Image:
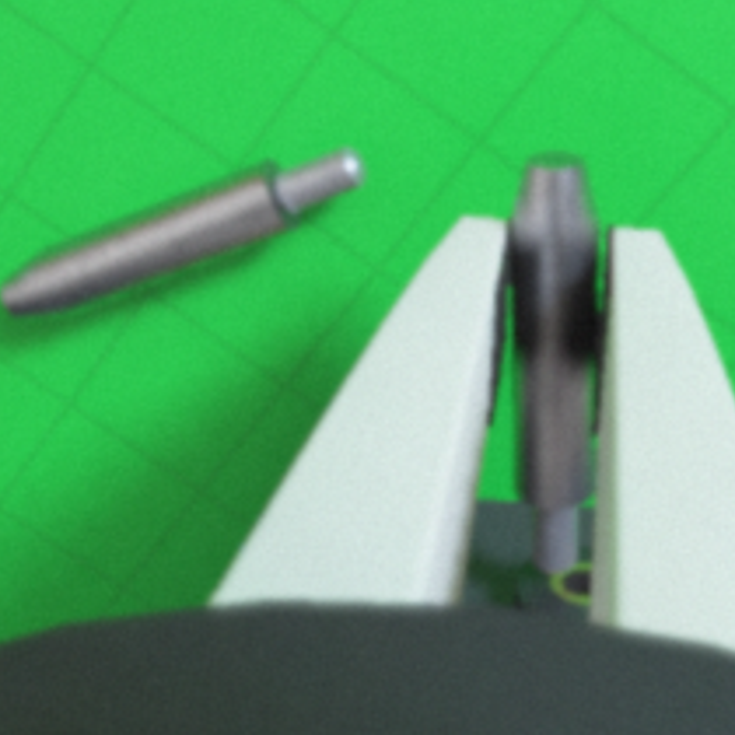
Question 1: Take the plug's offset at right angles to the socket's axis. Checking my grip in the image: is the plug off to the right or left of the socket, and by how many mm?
Left, 3.9 mm
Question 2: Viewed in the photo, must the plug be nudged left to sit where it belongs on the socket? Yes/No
No
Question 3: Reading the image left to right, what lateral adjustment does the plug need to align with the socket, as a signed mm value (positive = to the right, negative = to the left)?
+3.9 mm
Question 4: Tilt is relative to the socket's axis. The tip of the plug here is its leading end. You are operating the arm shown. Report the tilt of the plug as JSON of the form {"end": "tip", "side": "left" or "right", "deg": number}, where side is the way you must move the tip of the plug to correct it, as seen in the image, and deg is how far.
{"end": "tip", "side": "left", "deg": 2}
